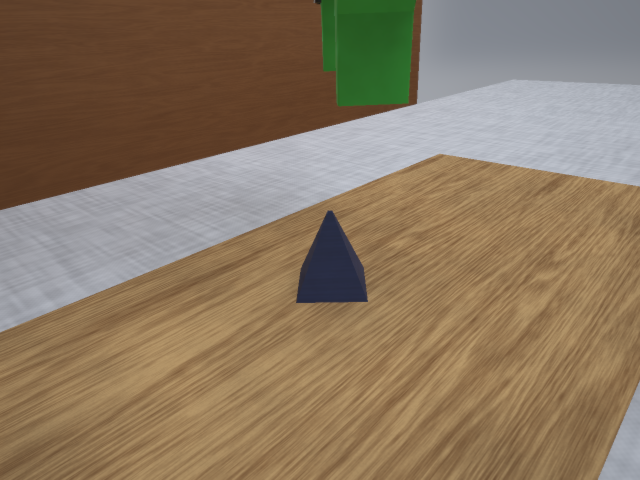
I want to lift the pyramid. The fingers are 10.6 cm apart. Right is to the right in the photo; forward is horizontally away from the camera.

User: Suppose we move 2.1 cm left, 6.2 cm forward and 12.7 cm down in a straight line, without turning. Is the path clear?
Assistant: No
